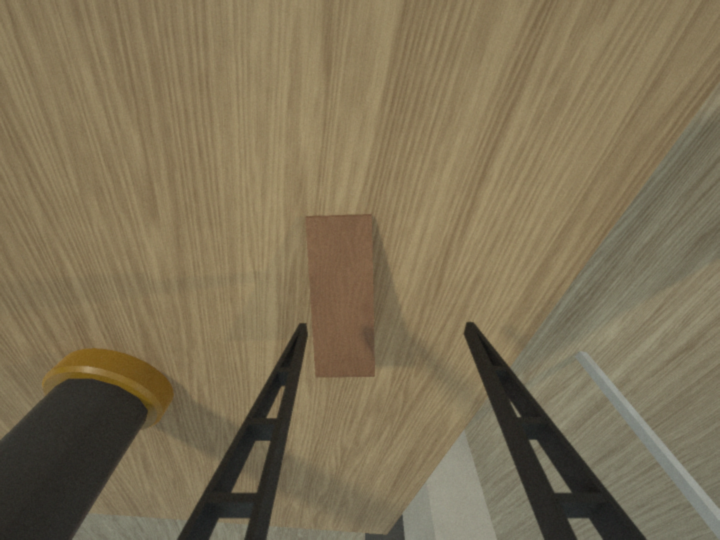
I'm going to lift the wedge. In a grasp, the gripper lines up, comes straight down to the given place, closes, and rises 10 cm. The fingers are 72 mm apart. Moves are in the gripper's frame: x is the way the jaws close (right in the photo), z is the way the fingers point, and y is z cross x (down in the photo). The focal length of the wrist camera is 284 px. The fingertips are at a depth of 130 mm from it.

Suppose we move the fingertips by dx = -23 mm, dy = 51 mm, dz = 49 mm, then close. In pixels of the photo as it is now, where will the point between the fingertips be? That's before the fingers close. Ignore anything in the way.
[345, 331]

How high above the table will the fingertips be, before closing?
11 mm

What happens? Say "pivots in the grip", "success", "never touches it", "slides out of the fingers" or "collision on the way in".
success

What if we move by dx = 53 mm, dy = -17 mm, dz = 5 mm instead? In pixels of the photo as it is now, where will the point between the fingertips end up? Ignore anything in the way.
[508, 291]

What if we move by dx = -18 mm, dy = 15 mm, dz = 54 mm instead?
[351, 285]

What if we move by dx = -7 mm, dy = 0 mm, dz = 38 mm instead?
[369, 280]

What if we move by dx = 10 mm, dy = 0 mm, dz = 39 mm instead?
[398, 279]

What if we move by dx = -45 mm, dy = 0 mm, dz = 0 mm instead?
[287, 329]

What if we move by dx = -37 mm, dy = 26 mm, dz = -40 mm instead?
[296, 450]

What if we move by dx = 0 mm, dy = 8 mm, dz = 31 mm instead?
[381, 299]

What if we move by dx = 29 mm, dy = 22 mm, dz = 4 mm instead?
[440, 353]
